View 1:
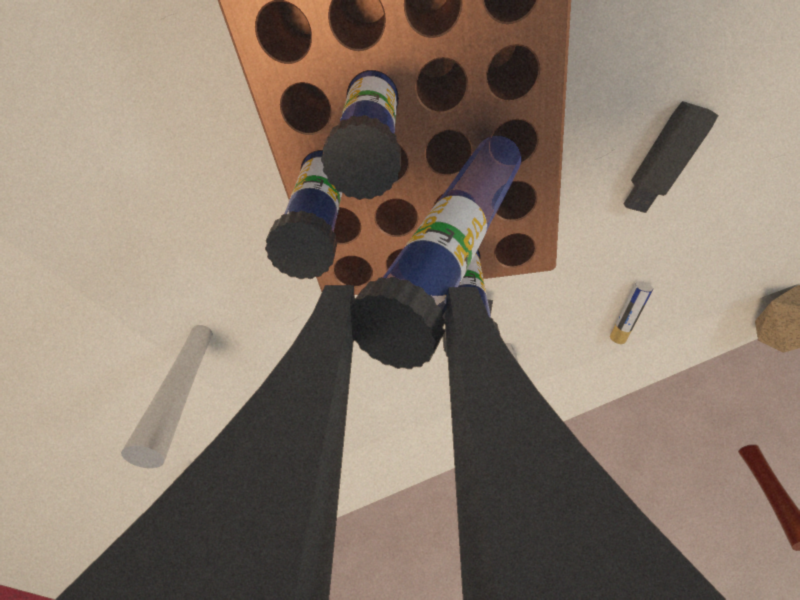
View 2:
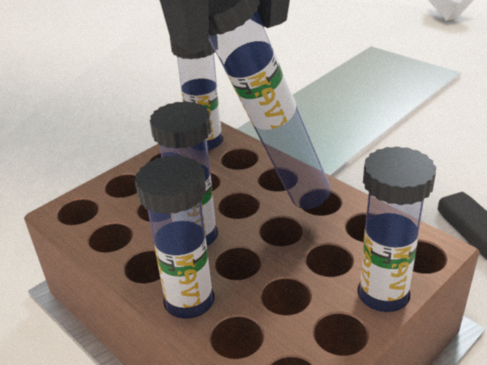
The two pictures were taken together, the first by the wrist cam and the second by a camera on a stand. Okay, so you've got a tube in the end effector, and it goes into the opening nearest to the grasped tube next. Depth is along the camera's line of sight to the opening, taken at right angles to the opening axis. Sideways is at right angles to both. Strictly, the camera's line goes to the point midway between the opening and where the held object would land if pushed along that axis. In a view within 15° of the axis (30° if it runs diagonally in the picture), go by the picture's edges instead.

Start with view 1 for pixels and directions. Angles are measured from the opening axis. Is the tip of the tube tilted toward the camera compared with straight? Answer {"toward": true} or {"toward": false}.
{"toward": false}
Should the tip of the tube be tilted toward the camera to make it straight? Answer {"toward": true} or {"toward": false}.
{"toward": true}
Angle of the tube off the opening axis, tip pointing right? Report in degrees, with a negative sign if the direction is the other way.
+19
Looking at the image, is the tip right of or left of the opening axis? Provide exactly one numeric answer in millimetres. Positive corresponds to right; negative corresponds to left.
-7.0
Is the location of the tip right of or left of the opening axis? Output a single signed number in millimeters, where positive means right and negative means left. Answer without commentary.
-7.0
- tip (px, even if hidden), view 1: (498, 158)
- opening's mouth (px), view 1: (513, 143)
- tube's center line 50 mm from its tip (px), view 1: (457, 224)
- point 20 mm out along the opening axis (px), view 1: (523, 166)
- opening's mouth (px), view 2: (320, 201)
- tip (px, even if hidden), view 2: (310, 193)
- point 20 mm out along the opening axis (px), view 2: (321, 163)
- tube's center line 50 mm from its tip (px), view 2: (272, 109)
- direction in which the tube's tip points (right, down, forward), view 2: [0.35, 0.60, 0.72]
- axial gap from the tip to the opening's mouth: 9.1 mm
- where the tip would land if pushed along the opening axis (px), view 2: (310, 210)
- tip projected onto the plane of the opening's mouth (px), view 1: (494, 148)
